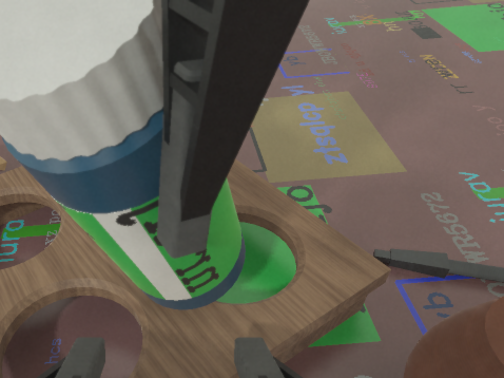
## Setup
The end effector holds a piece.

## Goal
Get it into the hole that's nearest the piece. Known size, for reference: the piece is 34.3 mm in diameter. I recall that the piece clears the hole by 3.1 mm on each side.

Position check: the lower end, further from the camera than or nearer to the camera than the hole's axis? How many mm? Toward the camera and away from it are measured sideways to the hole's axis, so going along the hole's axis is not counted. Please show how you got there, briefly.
Lower end at [189, 257], hole at [234, 249]
Gap along the axis ≈ 5.7 mm
Pushed straight in, it lands at [189, 269]
Its miss has a component of 21.3 px nearer to the camera
Scale that way ≈ 2.32 px/mm
Offset = 21.3 / 2.32 = 9.2 mm
Answer: 9.2 mm nearer

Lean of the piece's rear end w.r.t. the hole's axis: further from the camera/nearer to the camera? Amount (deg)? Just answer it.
19° nearer

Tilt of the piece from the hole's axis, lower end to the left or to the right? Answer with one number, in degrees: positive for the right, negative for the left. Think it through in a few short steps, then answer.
Lower end at [189, 257]
50 mm back along its center line: [130, 155]
If it were straight, that would be at [182, 100]
The difference has a component of 45.7 px to the left
At about 4.73 px/mm, that's 45.7 / 4.73 = 9.7 mm
Its rear end leans asin(9.7 / 50) = 11° that way, so its lower end points to the right
Answer: 11

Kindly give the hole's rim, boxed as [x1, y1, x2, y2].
[171, 208, 298, 299]

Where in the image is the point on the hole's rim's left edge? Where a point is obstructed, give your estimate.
[171, 248]

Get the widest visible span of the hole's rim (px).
127

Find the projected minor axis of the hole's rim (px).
90

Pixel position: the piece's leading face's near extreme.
[190, 305]

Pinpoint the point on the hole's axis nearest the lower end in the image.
[235, 236]
